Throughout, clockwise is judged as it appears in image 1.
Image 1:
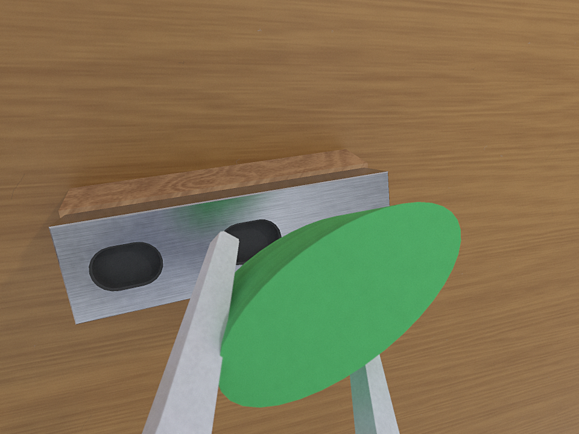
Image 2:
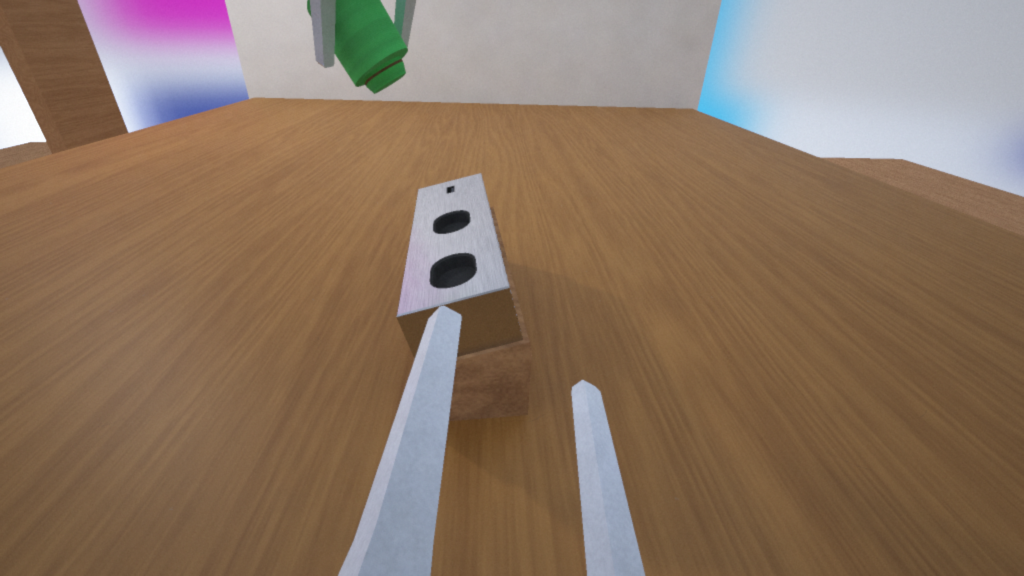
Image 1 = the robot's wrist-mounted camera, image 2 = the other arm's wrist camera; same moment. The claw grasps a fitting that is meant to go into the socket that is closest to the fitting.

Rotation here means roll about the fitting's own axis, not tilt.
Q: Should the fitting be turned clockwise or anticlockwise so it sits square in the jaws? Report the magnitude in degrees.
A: 33° anticlockwise
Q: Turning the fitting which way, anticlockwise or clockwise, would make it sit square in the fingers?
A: Anticlockwise
